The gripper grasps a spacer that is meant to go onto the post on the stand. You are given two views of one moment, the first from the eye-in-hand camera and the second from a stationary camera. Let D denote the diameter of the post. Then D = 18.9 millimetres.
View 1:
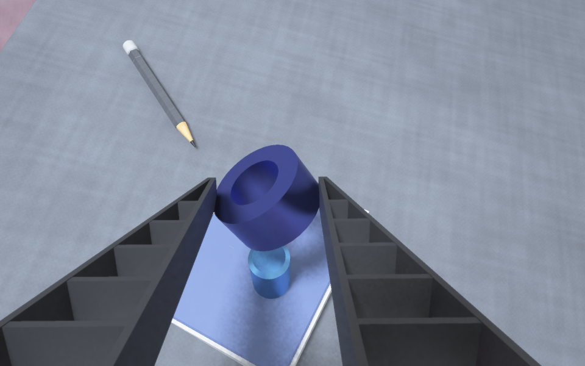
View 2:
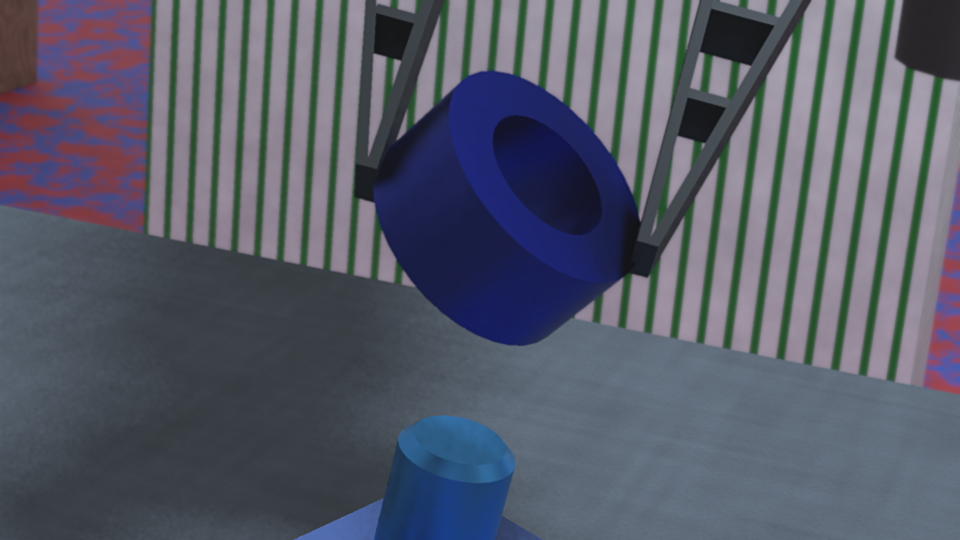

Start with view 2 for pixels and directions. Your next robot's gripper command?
Swing the spacer's back end 29 deg left and 17 deg away from the camera, pivoting on its leading end. Shift the spacer 5.8 mm right and 4.3 mm away from the camera. Then push it straight on.
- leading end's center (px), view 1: (279, 211)
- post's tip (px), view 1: (268, 257)
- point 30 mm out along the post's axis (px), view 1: (265, 227)
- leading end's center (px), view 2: (470, 240)
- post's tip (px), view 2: (459, 439)
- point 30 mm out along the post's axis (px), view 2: (503, 268)
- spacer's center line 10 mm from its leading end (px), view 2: (513, 203)
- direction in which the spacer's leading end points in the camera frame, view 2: [-0.63, 0.53, 0.56]
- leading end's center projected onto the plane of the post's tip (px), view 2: (420, 443)
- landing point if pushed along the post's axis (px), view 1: (281, 247)

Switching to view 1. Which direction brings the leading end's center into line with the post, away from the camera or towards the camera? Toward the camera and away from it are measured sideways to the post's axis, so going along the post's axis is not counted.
towards

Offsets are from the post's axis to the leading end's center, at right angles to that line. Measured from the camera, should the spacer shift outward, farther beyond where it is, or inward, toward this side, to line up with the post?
Inward
